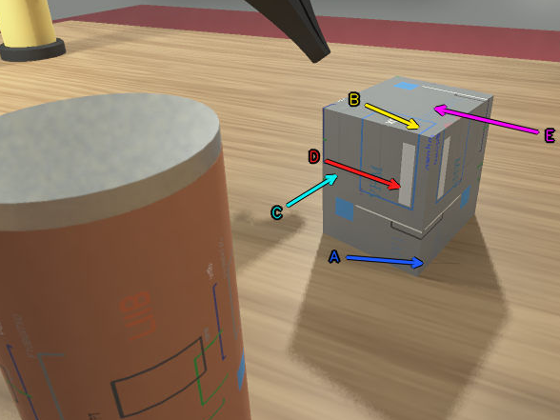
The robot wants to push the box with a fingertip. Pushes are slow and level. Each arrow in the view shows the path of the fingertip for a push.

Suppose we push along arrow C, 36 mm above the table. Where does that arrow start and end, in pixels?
From (287, 205) to (335, 176)

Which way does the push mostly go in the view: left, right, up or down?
right

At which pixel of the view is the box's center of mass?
(405, 165)

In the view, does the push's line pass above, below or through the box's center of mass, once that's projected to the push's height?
Above it

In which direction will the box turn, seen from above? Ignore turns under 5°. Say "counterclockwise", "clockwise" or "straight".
clockwise
